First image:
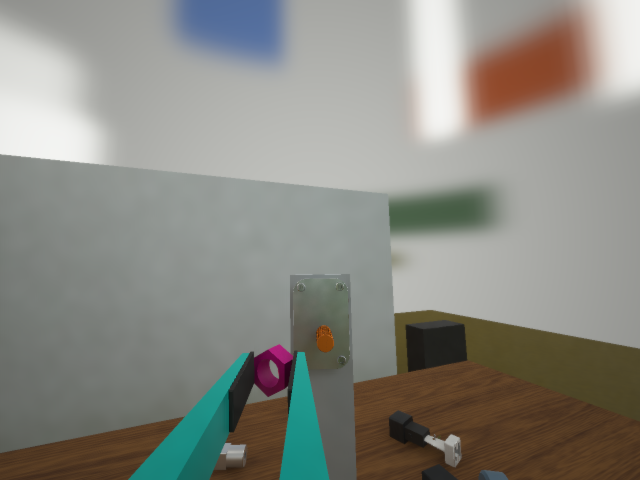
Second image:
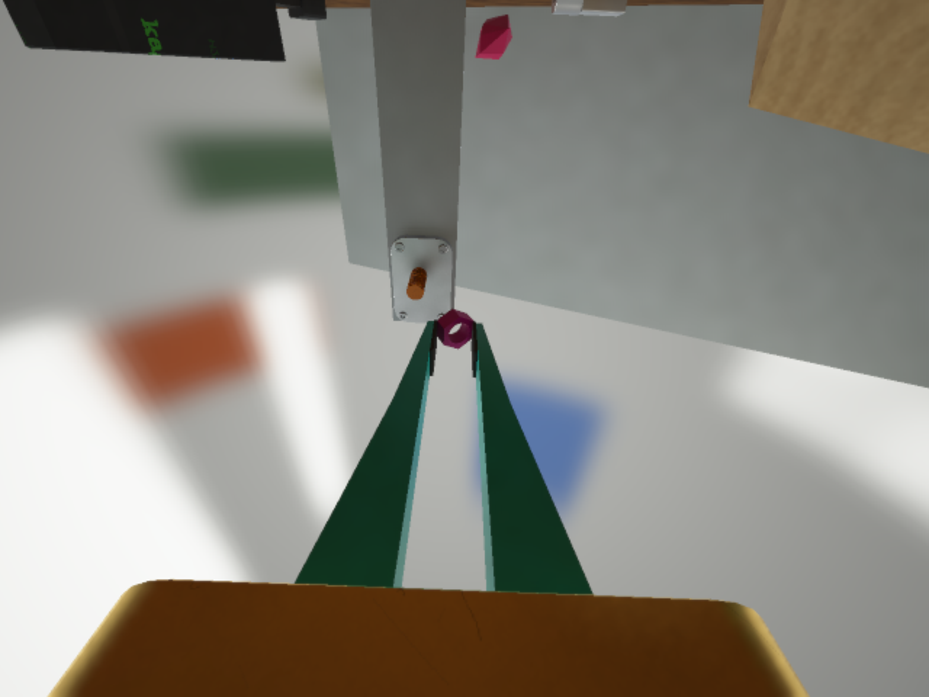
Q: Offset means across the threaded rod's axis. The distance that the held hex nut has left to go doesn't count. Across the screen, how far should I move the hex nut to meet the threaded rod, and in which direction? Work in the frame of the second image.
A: 21.2 mm to the left
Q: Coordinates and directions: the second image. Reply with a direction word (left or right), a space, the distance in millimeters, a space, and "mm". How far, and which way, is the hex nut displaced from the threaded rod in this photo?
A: right 21.2 mm
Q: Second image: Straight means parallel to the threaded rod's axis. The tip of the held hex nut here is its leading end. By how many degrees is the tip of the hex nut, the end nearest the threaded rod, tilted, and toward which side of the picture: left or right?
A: 27° to the left
